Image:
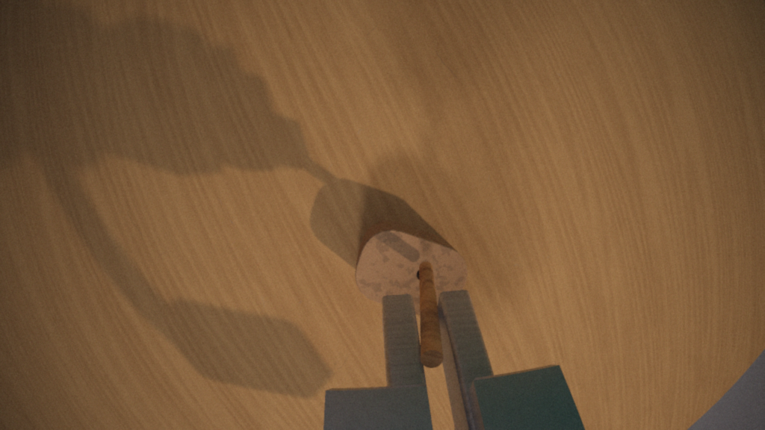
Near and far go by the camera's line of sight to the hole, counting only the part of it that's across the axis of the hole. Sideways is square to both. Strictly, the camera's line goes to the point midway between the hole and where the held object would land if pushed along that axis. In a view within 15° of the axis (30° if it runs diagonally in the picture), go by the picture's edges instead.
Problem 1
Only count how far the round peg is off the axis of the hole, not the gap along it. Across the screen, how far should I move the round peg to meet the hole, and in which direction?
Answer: 1.9 mm to the left
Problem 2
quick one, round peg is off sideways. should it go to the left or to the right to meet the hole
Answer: to the left
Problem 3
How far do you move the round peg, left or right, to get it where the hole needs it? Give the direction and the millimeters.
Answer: 1.9 mm left
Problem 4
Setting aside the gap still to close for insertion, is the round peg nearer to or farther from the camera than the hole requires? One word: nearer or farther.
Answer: nearer
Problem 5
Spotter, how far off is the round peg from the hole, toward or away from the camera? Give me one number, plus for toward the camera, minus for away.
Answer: +3.3 mm
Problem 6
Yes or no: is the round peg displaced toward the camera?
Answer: Yes
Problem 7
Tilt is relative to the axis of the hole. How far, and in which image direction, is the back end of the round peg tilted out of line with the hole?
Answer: 9° to the left
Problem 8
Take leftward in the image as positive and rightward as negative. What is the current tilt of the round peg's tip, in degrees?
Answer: -9°
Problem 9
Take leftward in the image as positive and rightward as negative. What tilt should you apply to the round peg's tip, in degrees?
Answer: 9°
